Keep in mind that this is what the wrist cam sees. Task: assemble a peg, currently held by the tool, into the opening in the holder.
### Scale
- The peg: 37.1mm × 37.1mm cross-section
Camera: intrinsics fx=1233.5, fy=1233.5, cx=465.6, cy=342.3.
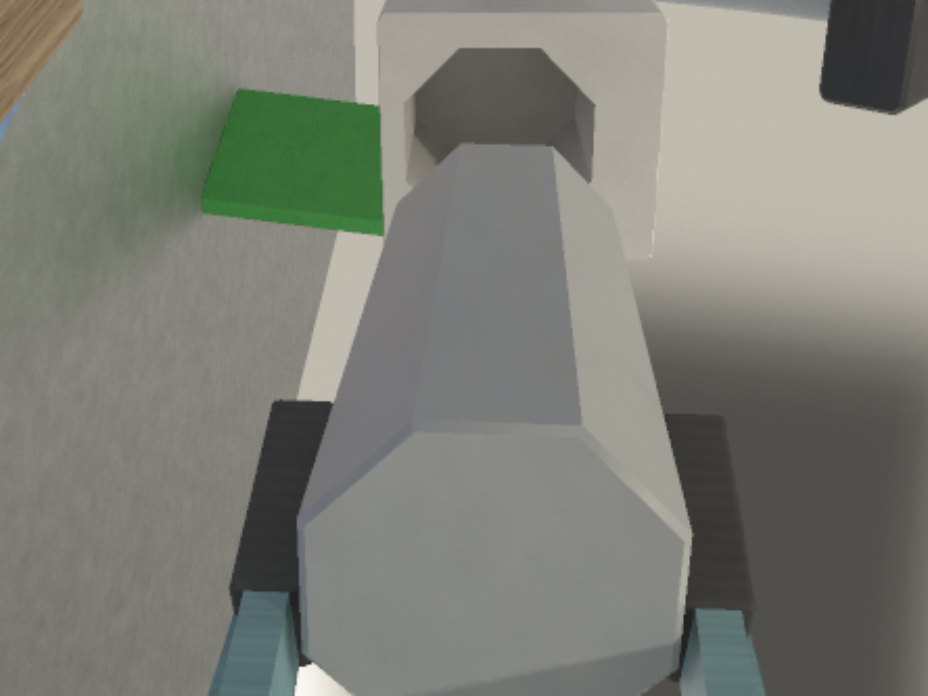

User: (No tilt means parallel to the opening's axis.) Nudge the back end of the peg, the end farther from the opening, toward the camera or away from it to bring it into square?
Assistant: Away from it
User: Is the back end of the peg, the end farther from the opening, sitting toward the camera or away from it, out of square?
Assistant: Toward the camera
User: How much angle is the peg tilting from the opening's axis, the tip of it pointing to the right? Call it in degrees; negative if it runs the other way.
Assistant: 1.5
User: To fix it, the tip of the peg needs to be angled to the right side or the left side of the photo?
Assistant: It needs to be angled to the left side.
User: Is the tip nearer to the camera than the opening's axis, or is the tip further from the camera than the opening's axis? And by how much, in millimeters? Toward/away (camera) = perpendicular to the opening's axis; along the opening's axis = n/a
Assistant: 5 mm further
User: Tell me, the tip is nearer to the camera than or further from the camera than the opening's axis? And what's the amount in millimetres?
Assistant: 5 mm further
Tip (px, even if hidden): (503, 247)
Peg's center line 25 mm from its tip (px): (501, 298)
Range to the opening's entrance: 26.2 cm
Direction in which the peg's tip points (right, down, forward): [0.04, -0.39, 0.92]
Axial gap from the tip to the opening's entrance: 49 mm
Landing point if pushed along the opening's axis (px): (499, 165)
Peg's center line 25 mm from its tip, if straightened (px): (506, 304)
